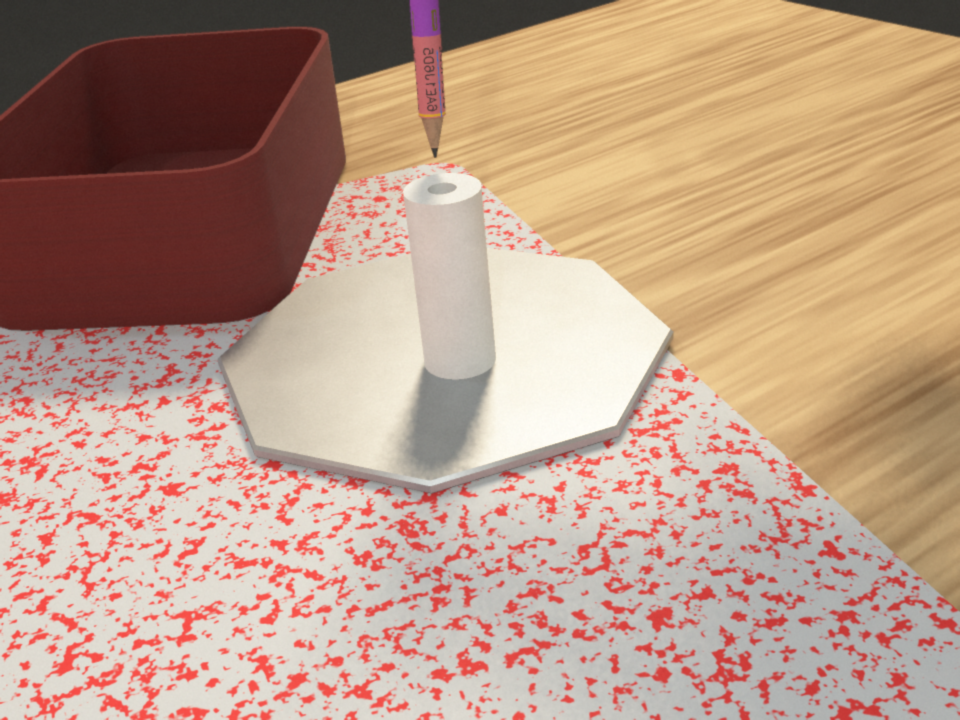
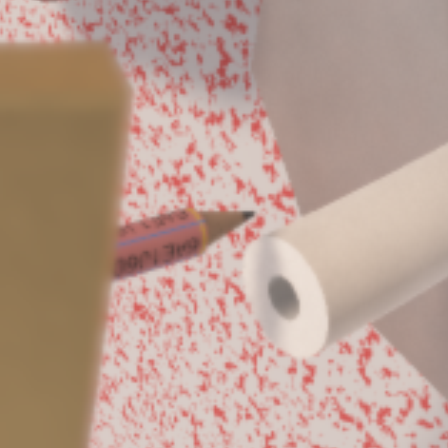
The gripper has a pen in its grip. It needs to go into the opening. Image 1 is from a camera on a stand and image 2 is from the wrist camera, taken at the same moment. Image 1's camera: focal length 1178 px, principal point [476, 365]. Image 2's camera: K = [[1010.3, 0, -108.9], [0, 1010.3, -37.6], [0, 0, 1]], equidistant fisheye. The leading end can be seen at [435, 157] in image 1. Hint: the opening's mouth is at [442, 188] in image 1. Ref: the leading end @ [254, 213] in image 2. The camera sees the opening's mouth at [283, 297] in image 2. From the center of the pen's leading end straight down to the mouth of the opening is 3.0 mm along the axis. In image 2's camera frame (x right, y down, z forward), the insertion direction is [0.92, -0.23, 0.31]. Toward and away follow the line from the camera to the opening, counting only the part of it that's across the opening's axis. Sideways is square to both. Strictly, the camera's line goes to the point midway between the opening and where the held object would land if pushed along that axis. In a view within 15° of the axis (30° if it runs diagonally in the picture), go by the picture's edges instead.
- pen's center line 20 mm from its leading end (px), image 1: [430, 89]
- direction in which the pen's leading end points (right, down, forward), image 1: [0.06, 0.91, 0.41]
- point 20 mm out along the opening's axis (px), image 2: [187, 344]
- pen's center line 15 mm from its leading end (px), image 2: [180, 235]
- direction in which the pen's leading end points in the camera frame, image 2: [0.93, -0.10, 0.34]
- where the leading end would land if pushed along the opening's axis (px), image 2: [268, 206]
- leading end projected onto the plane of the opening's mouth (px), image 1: [436, 167]
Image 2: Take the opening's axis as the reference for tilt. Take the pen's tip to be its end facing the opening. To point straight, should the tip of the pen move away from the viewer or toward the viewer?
toward
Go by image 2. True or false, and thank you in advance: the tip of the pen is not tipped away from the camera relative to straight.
False
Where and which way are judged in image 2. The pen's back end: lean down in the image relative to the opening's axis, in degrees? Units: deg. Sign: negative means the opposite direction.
-5.3
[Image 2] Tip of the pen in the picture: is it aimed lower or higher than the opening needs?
lower
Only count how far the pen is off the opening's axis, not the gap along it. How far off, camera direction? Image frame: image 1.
16.4 mm too far from the camera.
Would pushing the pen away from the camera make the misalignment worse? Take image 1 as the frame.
Yes
